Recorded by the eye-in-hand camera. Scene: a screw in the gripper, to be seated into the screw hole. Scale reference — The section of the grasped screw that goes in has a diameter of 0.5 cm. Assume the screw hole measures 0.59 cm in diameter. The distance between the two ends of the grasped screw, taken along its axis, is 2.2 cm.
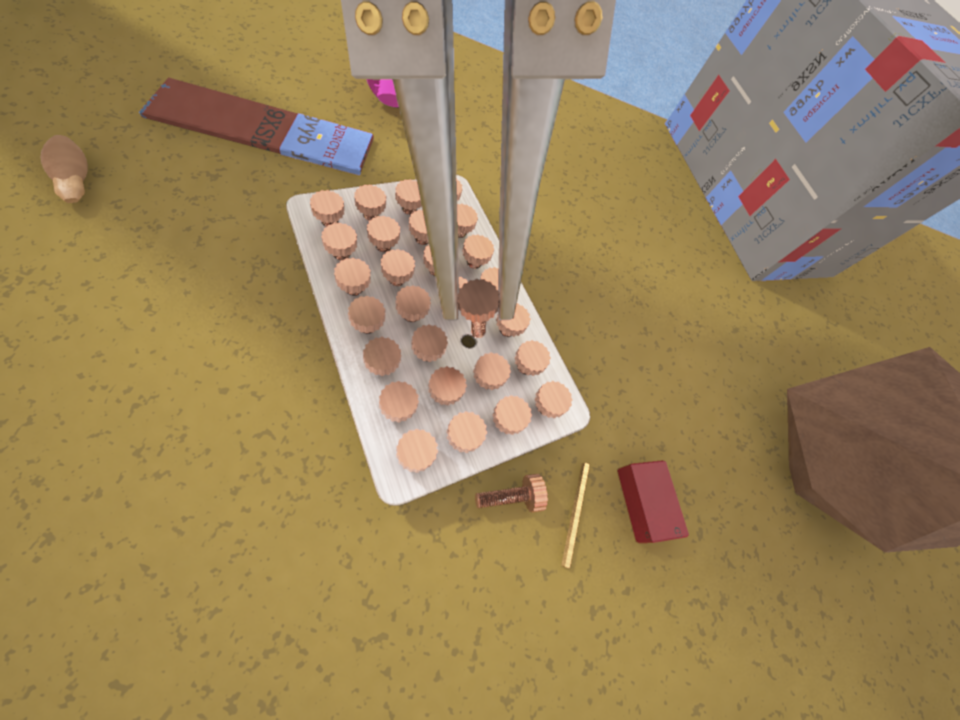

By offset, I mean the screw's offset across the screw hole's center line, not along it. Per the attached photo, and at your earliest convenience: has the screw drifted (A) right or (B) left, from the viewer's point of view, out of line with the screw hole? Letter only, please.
A
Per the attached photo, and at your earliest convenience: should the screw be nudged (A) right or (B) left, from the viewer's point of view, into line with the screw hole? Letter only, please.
B
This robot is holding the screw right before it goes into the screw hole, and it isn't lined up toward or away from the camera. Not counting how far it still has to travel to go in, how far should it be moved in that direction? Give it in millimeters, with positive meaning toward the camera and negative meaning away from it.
-4 mm
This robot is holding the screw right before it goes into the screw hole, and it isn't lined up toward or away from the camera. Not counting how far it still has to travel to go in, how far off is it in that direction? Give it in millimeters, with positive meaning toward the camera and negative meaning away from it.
+4 mm
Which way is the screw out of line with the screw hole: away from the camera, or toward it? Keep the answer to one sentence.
It is out of line toward the camera.
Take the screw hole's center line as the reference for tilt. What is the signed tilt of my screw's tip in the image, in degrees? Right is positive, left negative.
10°
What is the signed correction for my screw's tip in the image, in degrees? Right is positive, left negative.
-10°
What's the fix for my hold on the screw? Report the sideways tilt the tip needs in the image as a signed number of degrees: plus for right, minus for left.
-10°
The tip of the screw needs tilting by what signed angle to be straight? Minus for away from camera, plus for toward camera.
+7°
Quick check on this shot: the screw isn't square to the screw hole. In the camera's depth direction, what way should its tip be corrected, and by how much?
Toward the camera, 7°
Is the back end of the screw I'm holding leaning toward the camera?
Yes.
